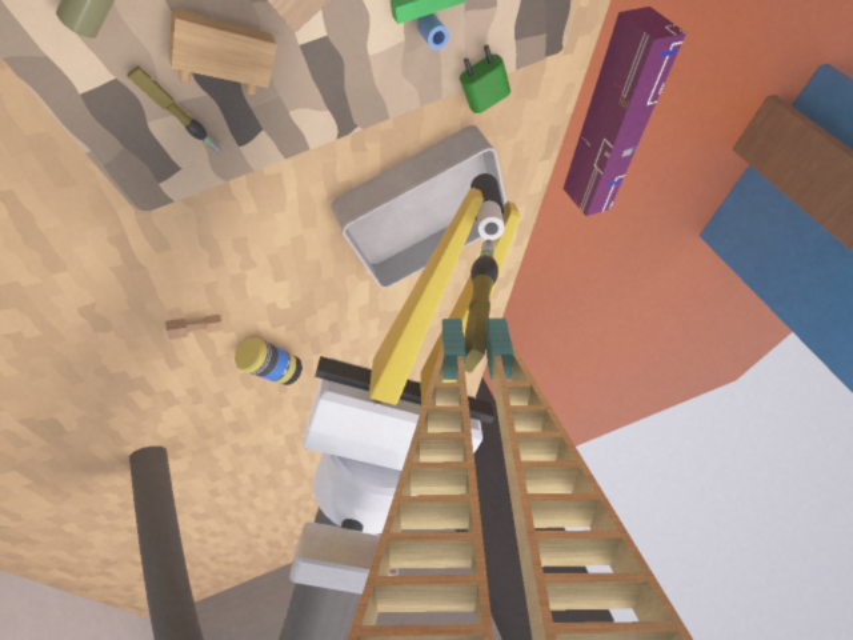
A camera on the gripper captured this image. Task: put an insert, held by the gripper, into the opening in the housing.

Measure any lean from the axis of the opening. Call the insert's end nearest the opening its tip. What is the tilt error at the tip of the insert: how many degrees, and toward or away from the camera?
2° away from the camera
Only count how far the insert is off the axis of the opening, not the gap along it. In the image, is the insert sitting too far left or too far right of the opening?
Left
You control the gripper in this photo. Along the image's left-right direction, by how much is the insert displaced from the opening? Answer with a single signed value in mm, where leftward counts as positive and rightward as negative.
+2 mm
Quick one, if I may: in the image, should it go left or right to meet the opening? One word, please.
right
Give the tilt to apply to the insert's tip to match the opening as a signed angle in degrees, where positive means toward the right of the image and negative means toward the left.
-8°
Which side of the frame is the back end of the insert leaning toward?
Left
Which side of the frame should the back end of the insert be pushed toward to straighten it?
Right
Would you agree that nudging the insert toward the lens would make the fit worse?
No
